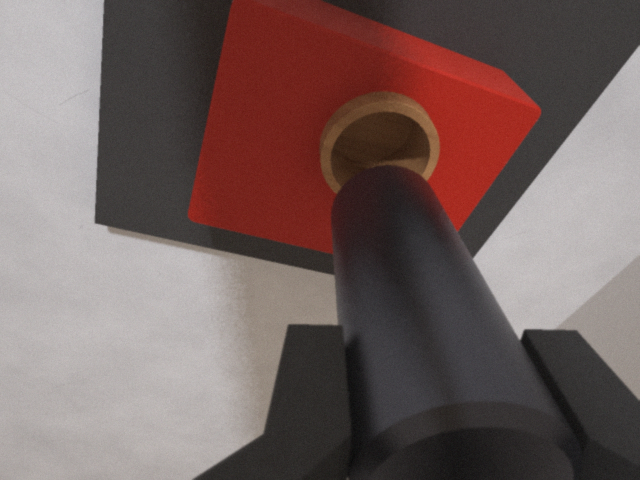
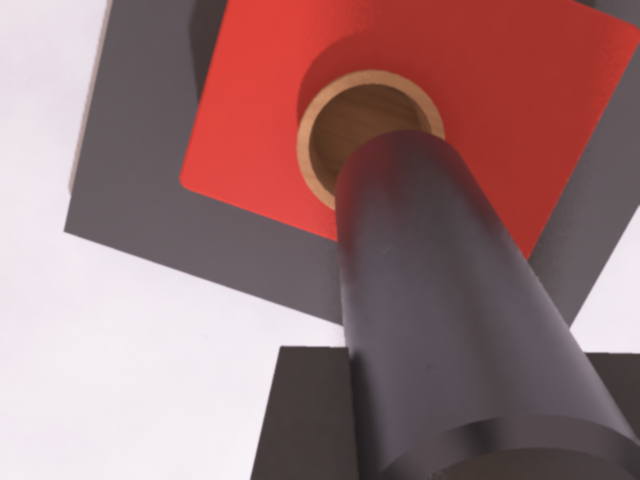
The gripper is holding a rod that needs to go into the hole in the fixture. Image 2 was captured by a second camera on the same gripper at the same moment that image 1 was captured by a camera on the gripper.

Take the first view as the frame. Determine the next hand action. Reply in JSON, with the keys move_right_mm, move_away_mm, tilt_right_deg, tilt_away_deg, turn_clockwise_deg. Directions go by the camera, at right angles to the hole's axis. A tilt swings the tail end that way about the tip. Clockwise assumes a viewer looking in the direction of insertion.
{"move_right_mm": 3.8, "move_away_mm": 5.5, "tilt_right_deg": -1, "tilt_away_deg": 11, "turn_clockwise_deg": 0}
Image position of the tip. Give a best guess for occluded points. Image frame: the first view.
(383, 212)
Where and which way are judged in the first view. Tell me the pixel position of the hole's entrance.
(380, 158)
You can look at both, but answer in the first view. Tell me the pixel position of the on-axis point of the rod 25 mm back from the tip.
(396, 257)
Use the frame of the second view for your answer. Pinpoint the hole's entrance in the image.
(370, 148)
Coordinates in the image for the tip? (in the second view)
(401, 191)
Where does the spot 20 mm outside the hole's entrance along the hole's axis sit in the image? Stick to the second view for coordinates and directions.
(374, 160)
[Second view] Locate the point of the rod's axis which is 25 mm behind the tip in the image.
(418, 246)
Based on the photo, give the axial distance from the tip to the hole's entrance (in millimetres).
37.3
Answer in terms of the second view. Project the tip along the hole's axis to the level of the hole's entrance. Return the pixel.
(388, 161)
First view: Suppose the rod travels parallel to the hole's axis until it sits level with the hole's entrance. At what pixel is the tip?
(366, 149)
